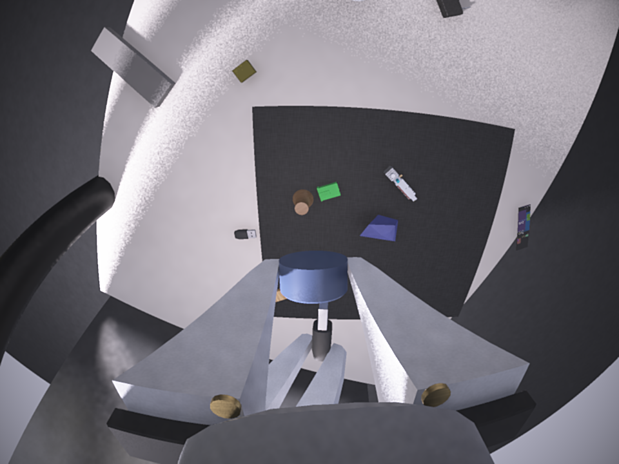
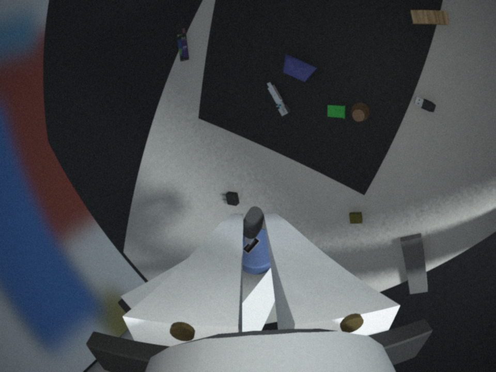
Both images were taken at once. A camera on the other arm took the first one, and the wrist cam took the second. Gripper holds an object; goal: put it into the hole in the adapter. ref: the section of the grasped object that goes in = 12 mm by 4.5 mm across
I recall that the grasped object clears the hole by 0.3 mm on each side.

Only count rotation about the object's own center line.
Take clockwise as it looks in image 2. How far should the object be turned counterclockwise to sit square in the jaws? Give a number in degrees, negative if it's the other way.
31
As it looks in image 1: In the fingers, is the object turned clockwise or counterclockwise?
Counterclockwise
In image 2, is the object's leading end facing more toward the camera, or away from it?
Away
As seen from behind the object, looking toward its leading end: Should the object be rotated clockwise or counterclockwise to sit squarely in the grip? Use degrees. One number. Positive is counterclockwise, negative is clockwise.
31
